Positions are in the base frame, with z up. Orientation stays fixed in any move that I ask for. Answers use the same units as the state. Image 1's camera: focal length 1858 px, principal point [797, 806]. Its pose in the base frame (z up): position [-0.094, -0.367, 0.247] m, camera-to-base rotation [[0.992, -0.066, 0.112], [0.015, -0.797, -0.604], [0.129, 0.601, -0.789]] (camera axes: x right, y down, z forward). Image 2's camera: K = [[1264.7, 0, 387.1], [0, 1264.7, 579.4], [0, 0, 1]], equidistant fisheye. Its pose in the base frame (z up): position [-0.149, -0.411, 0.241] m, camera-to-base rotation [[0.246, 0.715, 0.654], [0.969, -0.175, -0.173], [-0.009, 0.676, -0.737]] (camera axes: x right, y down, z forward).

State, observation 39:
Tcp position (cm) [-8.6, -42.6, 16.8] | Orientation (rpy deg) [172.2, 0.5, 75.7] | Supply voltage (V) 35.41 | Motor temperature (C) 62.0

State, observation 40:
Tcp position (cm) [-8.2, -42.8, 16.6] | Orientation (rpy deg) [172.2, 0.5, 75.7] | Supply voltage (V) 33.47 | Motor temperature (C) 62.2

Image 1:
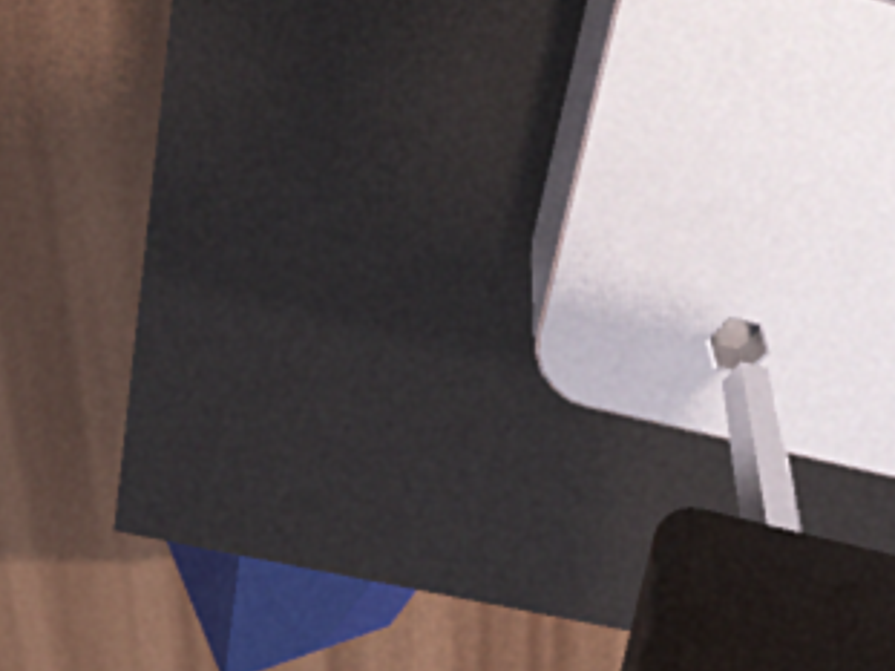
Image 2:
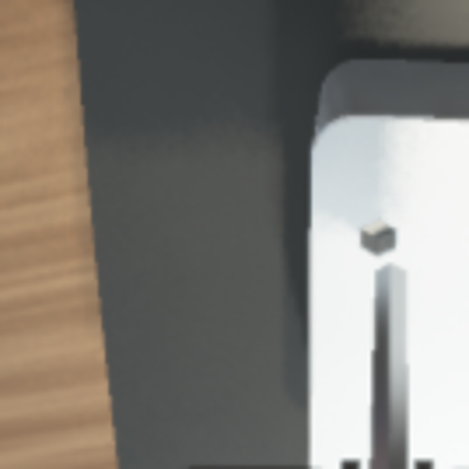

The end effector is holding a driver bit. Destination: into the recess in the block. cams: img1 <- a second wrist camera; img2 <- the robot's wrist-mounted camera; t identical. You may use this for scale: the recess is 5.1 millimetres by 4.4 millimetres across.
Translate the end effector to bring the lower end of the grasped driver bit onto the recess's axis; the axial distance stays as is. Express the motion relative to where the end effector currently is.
[0.0, -0.2, 0.0]
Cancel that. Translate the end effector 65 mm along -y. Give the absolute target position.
[-8.2, -49.3, 16.6]
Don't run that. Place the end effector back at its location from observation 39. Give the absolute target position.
[-8.6, -42.6, 16.8]
